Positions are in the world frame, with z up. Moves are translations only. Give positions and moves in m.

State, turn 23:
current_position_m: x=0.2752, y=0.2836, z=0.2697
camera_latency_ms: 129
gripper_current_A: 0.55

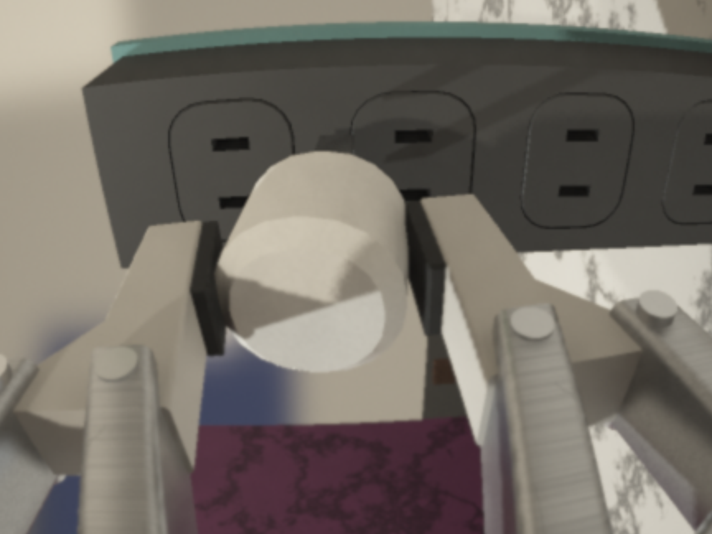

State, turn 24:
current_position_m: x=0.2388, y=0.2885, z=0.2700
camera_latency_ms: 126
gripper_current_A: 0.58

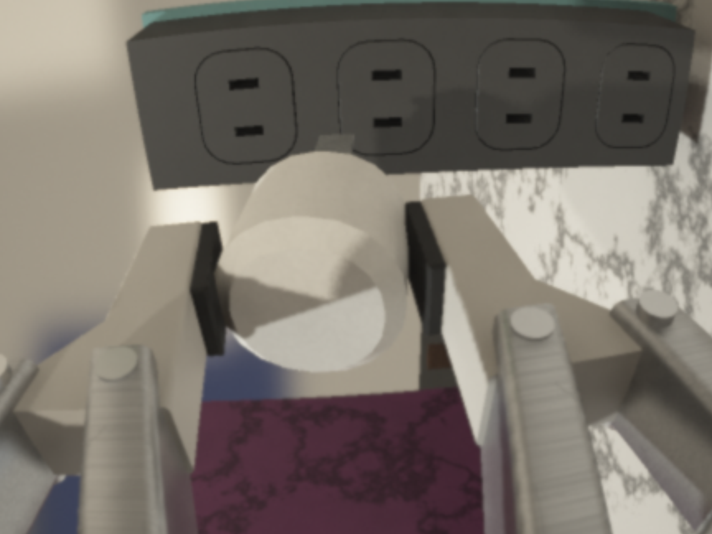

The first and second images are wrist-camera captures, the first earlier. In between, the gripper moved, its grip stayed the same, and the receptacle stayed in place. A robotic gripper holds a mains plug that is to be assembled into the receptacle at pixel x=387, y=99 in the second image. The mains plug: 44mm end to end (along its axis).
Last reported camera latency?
126 ms

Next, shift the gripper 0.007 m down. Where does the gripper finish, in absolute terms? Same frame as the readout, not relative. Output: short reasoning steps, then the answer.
Now at x=0.2388, y=0.2885, z=0.2700
Move by x=0.0000, y=0.0000, z=-0.0070
x: 0.2388 + 0.0000 = 0.2388
y: 0.2885 + 0.0000 = 0.2885
z: 0.2700 - 0.0070 = 0.2630
Answer: x=0.2388, y=0.2885, z=0.2630
